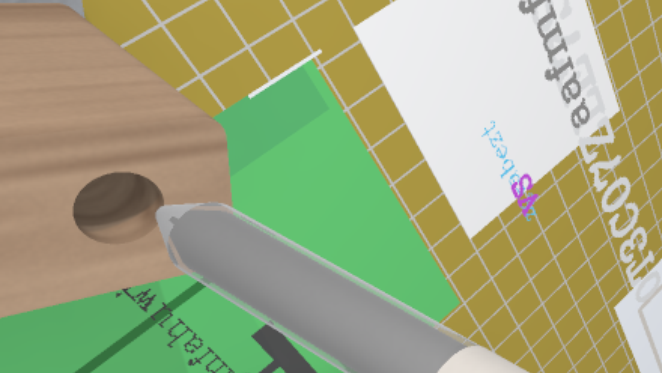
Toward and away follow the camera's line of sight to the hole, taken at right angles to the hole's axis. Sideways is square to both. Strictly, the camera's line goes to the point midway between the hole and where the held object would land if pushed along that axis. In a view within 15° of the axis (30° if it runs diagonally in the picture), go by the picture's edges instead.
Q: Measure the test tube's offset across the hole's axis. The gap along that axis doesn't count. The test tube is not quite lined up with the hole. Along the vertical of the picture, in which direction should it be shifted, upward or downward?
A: Downward
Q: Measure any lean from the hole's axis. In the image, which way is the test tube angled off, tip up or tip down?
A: Tip down
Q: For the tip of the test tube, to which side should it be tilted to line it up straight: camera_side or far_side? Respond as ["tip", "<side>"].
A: ["tip", "far_side"]
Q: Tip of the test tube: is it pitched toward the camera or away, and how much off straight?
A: Toward, 2°
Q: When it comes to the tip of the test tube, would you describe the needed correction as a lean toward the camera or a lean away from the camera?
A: Away
